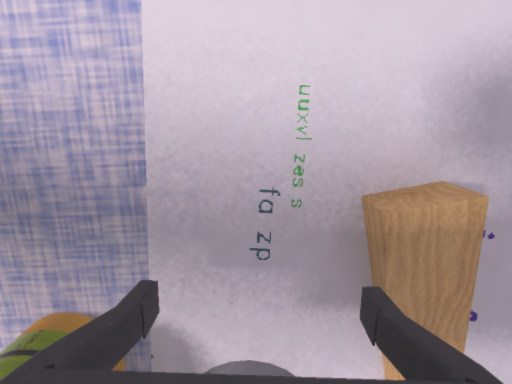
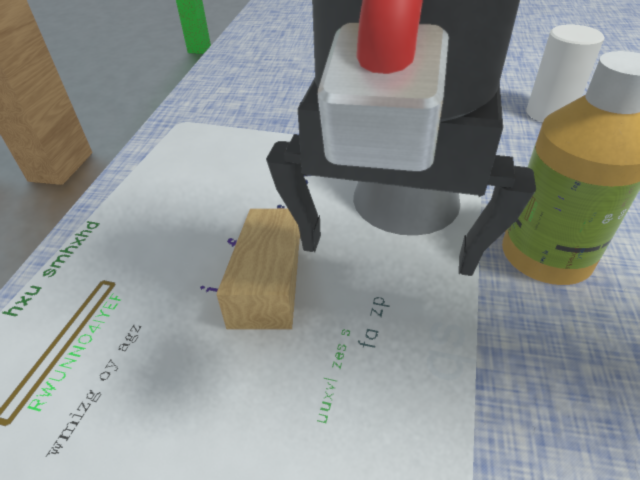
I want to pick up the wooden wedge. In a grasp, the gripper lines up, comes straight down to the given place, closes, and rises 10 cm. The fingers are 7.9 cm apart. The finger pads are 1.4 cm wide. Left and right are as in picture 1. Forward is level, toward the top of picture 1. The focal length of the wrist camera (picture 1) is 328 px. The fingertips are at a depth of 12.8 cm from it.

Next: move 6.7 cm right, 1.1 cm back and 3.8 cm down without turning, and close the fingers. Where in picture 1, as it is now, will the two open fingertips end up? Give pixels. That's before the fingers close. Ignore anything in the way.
[313, 278] and [470, 282]

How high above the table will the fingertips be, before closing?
0.2 cm

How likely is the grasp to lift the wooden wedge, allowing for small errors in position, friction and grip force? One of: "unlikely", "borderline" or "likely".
likely

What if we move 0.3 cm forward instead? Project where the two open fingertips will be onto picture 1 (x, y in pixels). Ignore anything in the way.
[158, 289] and [361, 295]

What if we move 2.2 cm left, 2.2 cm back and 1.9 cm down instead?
[128, 318] and [298, 323]

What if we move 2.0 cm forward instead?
[155, 249] and [364, 255]

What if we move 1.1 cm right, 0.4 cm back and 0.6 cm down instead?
[190, 297] and [383, 303]
